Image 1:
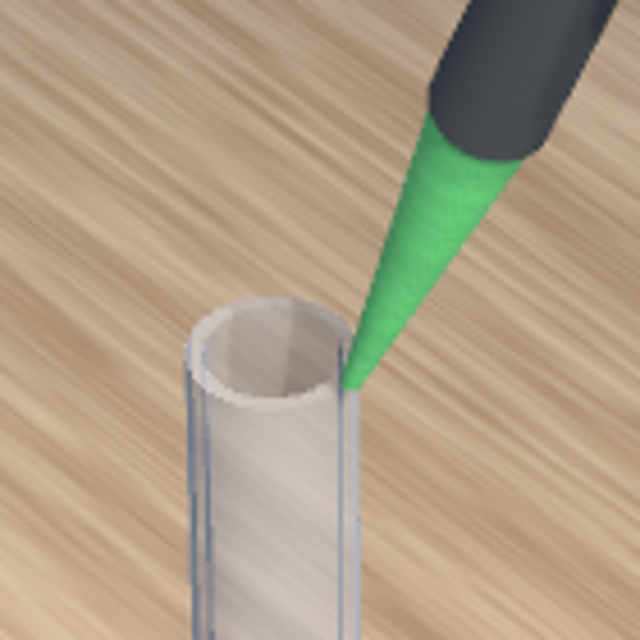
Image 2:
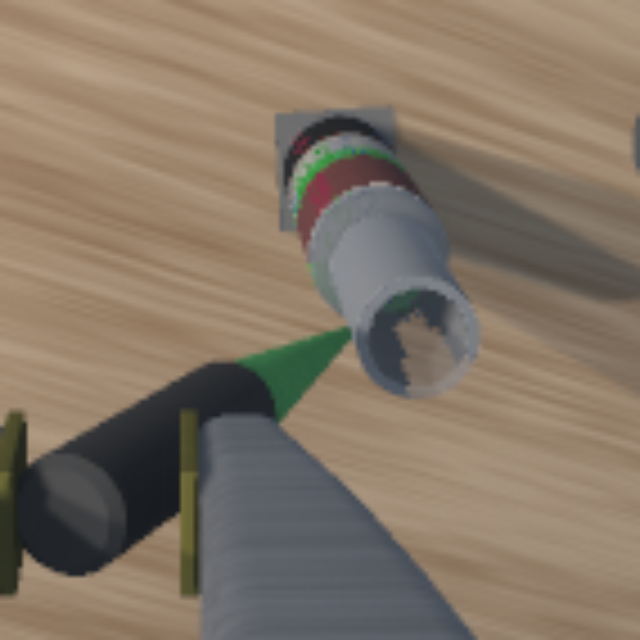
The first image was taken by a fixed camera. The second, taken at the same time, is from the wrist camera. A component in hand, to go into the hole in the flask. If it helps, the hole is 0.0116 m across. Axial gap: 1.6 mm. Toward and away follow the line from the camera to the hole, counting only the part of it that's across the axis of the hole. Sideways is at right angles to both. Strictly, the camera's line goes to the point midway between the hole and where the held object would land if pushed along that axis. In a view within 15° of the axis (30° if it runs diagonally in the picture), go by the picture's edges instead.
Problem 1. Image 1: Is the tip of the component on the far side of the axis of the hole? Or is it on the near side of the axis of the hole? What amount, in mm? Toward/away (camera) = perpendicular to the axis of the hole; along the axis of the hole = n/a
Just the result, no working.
near side, 6 mm
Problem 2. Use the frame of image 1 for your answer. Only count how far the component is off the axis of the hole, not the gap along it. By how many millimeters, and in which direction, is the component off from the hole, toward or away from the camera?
6 mm toward the camera
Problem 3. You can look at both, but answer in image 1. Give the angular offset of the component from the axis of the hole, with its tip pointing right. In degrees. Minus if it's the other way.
-16
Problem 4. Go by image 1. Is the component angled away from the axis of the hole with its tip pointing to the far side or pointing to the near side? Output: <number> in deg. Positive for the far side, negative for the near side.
15
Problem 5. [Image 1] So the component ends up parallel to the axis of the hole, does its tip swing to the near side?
yes
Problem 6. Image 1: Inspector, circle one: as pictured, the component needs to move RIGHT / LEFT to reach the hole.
Left
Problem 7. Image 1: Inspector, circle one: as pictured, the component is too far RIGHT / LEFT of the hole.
Right
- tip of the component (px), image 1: [350, 382]
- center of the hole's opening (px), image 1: [272, 352]
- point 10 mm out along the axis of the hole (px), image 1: [271, 258]
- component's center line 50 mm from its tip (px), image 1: [534, 19]
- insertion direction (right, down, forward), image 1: [-0.01, 0.74, 0.68]
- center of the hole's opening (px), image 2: [418, 338]
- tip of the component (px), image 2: [345, 334]
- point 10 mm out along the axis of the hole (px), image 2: [428, 360]
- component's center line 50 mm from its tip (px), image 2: [181, 441]
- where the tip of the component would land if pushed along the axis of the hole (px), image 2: [343, 331]
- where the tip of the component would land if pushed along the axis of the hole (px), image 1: [350, 397]
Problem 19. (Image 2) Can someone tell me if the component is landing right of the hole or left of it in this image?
It's landing left of it.
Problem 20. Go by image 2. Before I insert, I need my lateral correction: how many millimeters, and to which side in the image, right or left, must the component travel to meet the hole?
8 mm, right
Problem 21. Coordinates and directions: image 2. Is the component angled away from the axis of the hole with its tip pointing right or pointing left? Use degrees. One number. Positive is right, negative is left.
19
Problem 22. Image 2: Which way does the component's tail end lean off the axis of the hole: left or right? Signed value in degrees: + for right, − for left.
-19
